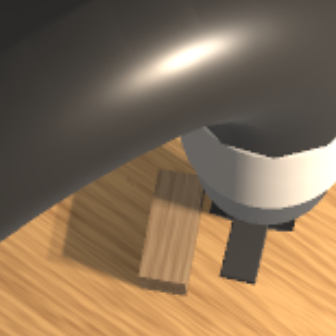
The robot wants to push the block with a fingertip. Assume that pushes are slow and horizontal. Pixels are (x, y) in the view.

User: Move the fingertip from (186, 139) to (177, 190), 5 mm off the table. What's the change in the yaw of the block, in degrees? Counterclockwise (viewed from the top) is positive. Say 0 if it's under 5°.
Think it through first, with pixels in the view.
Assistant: In the view, it goes mostly down.
The center of mass is at (172, 232). Projected to the push's height, it's at (172, 237).
The push's line passes through the center of mass.
Pushing down, through the center of mass, slides it with almost no turn.
Answer: 0
